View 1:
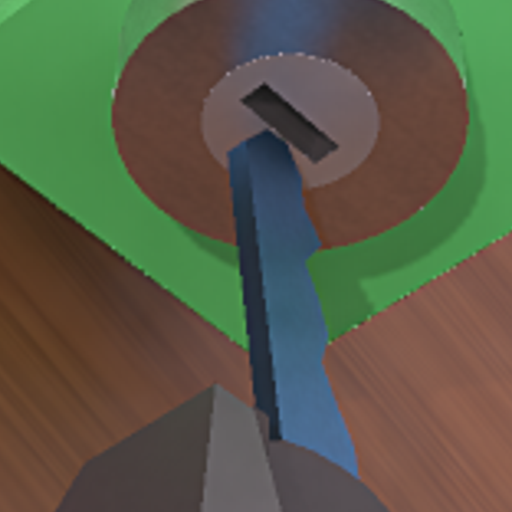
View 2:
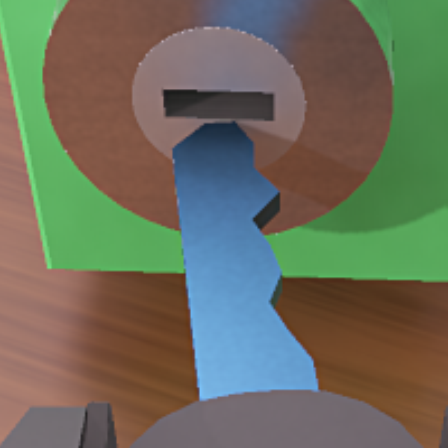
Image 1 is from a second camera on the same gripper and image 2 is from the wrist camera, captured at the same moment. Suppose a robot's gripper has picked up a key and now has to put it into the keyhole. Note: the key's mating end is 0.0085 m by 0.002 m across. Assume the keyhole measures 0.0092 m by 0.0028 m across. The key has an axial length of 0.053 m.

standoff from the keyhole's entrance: 0.0 cm
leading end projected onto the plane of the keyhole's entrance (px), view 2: (220, 129)

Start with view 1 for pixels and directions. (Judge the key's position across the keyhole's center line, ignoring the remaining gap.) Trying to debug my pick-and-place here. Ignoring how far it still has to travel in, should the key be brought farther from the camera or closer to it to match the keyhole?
Closer

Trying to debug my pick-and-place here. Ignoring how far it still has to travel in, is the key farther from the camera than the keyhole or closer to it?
Farther
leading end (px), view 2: (220, 132)
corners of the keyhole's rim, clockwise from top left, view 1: (239, 100), (264, 82), (340, 146), (314, 163)

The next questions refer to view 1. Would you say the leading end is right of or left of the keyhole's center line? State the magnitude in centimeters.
left, 0.2 cm

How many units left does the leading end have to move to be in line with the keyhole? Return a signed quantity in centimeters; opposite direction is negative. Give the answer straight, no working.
-0.2
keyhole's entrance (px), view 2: (218, 104)
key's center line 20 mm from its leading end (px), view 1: (294, 342)
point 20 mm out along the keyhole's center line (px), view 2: (201, 272)
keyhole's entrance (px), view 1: (290, 123)
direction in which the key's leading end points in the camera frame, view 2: [-0.14, -0.81, 0.57]
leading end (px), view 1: (267, 142)

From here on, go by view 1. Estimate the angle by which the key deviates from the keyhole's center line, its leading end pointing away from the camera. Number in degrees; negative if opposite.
-6.8

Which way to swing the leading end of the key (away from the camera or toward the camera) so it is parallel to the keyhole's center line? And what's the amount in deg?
away, 6.8°

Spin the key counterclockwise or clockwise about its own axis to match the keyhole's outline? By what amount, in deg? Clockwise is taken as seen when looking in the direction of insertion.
counterclockwise, 0.5°

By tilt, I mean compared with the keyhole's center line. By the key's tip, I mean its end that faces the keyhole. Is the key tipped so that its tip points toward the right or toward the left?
Its tip points toward the left.
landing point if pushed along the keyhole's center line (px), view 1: (267, 139)
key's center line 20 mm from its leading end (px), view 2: (244, 298)
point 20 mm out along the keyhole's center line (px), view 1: (290, 302)
